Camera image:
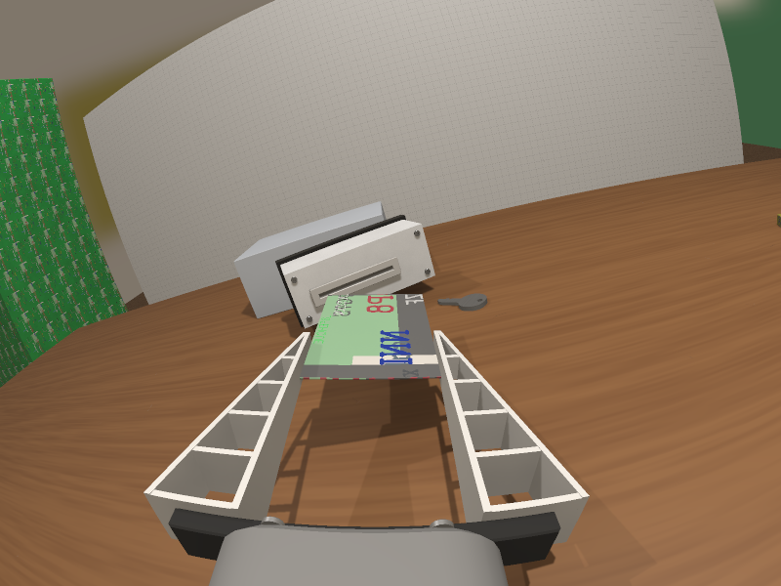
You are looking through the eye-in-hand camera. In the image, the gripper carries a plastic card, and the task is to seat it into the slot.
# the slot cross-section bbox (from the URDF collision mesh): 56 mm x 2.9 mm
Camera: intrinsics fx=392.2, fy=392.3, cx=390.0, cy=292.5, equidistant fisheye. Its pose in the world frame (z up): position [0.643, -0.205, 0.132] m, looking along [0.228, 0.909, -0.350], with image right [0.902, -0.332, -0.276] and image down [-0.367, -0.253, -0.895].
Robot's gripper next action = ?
Swing the plastic card's rear end 19° right and 6° up in the image, pivoting on its tip. Twist it 15° counterclockwise, as seen from its rear end. Move the plastic card 2.4 mm right and 4.1 mm down in the image. Then push it straight in.

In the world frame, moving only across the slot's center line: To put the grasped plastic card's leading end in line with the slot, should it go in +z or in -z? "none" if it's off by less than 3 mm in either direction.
-z

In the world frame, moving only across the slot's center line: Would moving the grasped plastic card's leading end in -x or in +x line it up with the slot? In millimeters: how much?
+x, 1.0 mm

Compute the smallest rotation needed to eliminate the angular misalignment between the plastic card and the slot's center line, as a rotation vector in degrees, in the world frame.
[0, 0, 19]

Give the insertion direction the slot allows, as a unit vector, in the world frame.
[0.00, 1.00, 0.00]
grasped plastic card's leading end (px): (374, 294)
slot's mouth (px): (356, 281)
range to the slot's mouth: 27.4 cm
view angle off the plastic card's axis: 22°
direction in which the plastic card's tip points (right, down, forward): [-0.01, -0.36, 0.93]
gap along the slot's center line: 50.3 mm
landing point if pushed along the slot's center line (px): (353, 276)
